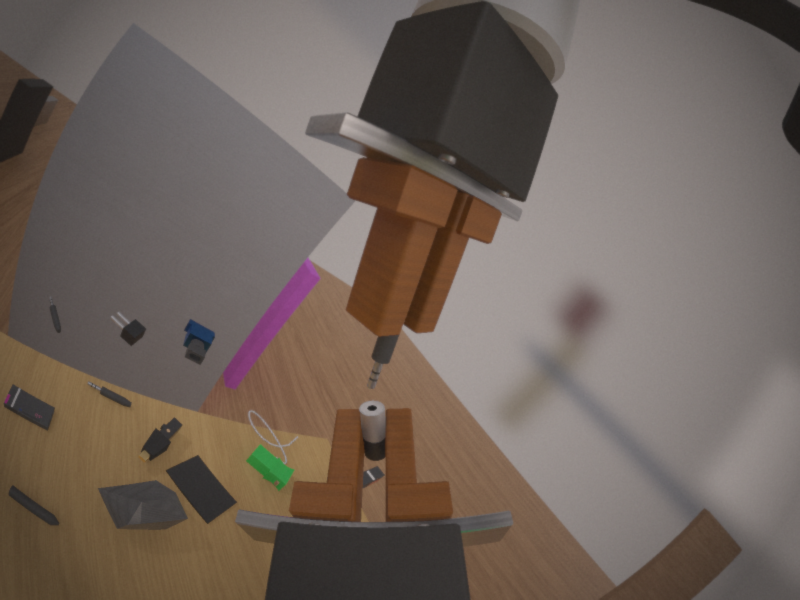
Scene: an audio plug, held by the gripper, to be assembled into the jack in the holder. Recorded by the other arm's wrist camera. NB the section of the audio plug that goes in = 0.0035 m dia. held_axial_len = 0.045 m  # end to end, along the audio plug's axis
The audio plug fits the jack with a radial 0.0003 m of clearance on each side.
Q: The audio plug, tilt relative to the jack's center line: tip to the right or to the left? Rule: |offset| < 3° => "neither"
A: left
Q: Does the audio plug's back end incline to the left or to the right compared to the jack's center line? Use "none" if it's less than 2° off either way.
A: right
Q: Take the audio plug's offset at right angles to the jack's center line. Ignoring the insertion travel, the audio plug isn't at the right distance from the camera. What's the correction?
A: Bring it closer to the camera.
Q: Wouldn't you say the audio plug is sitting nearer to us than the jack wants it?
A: No
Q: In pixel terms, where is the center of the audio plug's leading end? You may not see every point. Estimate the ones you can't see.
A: (370, 387)
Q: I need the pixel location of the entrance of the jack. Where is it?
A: (372, 408)
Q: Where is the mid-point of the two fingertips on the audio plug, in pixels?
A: (390, 321)
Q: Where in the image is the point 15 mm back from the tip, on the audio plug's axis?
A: (381, 356)
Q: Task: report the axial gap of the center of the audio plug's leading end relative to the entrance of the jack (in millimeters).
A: 8.1
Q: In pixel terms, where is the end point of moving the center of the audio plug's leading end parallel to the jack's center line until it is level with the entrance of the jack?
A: (371, 402)
